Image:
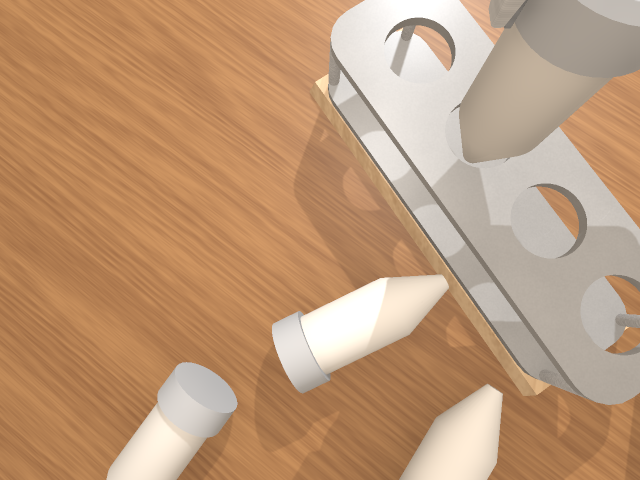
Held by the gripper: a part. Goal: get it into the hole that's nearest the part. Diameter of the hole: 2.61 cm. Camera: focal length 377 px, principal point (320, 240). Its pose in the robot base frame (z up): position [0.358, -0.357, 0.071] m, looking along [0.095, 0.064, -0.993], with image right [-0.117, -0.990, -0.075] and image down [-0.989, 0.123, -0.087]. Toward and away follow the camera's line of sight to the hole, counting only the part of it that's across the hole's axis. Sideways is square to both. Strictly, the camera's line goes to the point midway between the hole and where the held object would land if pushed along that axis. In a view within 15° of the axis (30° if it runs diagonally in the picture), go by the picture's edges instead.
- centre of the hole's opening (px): (482, 132)
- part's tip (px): (471, 155)
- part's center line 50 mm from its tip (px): (562, 44)
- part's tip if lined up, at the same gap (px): (484, 130)
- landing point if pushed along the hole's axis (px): (470, 156)
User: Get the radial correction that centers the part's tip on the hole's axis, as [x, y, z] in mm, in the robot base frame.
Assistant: [8.2, -5.7, -0.9]
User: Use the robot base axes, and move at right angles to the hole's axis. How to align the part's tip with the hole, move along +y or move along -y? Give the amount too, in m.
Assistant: -y, 0.0057 m
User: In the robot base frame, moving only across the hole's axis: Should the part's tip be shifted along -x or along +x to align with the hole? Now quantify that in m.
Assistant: +x, 0.0082 m
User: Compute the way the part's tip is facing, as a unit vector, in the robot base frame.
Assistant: [-0.16, 0.09, -0.98]
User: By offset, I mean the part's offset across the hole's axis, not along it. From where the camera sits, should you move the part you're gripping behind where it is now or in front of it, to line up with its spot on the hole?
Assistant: Behind
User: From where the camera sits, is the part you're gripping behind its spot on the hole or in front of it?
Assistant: In front
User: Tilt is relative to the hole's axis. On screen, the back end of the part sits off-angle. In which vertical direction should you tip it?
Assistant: Down
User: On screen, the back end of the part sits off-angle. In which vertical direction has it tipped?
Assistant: Up
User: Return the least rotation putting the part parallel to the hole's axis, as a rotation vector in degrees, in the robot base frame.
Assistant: [0, -7, -1]
